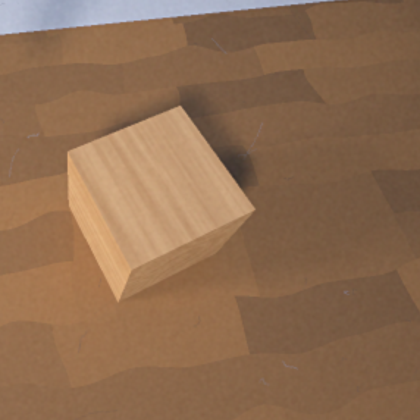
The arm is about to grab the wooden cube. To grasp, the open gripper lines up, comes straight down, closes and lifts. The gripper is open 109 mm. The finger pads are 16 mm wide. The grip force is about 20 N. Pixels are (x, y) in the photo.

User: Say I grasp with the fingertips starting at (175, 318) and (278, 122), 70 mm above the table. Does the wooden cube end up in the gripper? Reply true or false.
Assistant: false
